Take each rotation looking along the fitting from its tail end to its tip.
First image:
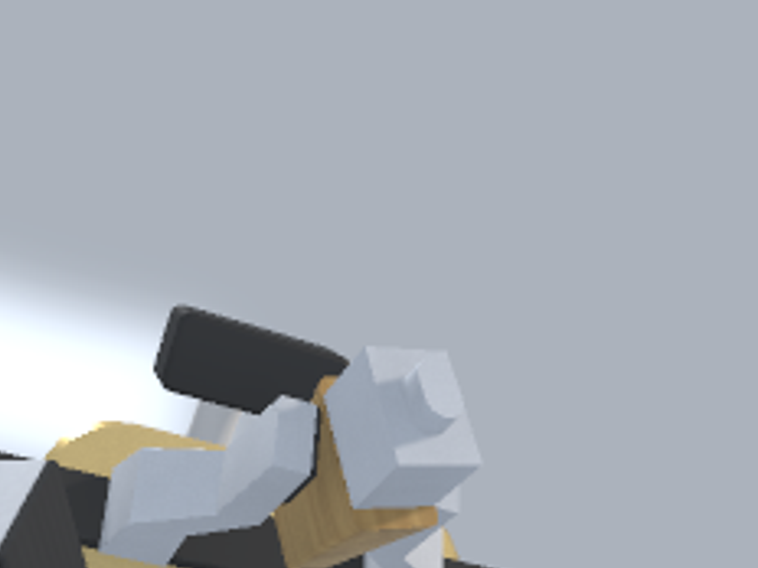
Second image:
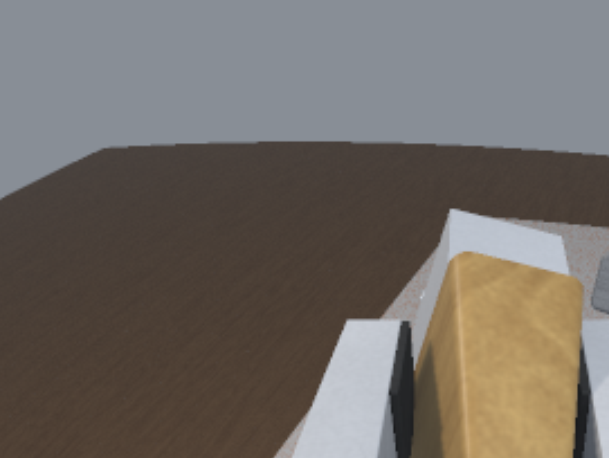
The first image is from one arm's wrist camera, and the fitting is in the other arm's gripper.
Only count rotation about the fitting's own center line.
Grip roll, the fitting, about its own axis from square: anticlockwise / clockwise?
Clockwise
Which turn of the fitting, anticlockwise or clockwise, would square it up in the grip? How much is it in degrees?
17.1° anticlockwise
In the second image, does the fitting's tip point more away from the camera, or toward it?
Away
